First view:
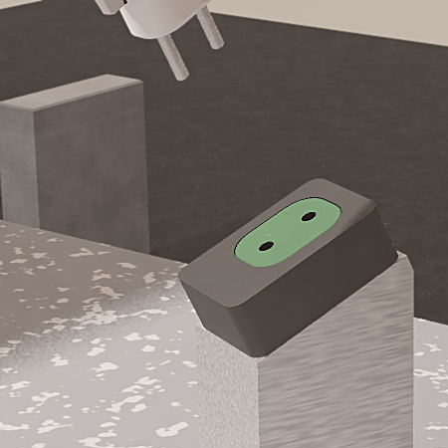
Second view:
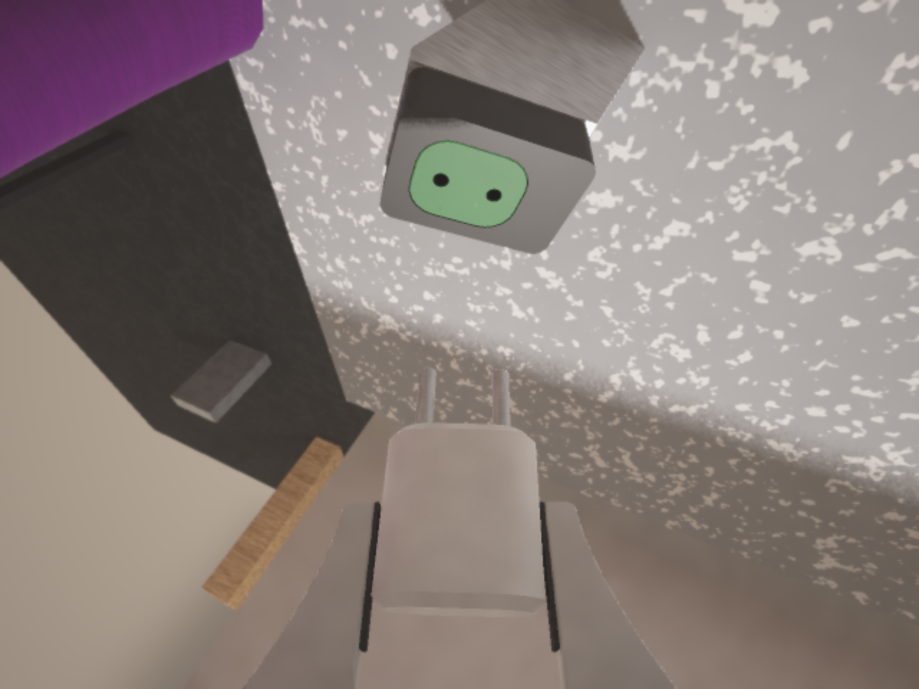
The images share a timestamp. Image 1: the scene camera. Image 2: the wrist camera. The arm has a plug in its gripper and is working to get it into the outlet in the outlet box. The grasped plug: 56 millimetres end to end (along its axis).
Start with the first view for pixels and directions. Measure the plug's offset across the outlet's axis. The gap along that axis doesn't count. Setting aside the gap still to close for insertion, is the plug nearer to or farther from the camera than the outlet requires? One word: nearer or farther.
farther

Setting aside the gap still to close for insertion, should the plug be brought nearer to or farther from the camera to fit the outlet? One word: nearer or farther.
nearer

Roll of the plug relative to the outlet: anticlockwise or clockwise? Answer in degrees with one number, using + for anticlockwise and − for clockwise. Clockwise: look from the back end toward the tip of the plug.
18

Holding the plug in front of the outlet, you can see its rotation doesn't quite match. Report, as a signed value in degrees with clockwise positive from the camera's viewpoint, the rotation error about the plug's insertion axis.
-18 degrees

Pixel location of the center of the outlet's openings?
[287, 231]

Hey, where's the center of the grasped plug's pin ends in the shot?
[201, 61]

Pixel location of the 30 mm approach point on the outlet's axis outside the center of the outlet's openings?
[254, 161]

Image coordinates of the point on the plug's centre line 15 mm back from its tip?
[182, 23]

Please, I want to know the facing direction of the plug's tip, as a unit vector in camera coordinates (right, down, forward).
[0.35, 0.80, 0.49]

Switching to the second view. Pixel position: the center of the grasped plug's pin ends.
[464, 371]

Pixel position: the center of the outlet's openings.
[467, 187]

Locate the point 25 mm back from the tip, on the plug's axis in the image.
[461, 463]

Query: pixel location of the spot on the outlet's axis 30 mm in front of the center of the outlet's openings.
[465, 252]

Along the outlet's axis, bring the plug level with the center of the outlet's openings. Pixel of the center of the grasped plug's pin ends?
[469, 193]

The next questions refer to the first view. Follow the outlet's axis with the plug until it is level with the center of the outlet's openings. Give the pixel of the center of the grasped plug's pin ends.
[282, 231]
